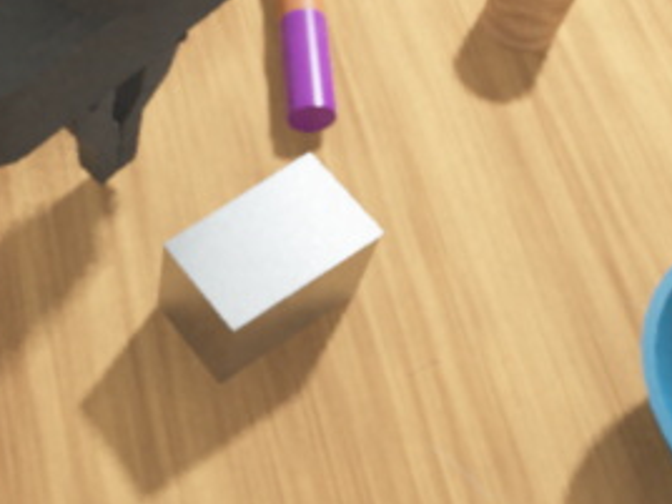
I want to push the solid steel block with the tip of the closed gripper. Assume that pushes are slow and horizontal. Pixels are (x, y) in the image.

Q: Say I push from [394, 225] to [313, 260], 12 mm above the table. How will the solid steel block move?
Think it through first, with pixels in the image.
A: In the image, it goes mostly left.
The center of mass is at [264, 270]. Projected to the push's height, it's at [260, 282].
The push's line passes through the center of mass.
Pushing left, through the center of mass, slides it with almost no turn.
Answer: It slides along with almost no turn.
